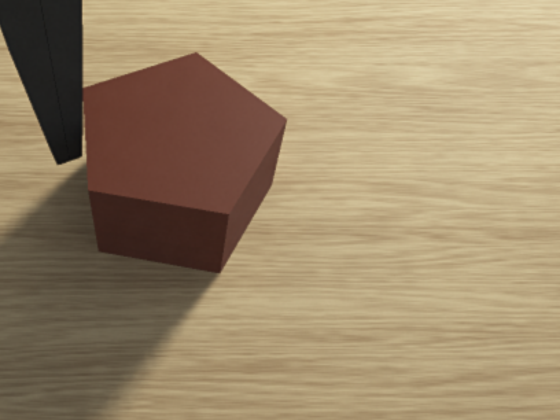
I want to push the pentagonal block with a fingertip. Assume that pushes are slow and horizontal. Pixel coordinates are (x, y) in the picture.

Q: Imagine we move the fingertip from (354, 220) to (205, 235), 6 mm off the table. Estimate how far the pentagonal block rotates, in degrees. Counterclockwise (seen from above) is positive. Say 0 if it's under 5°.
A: -26
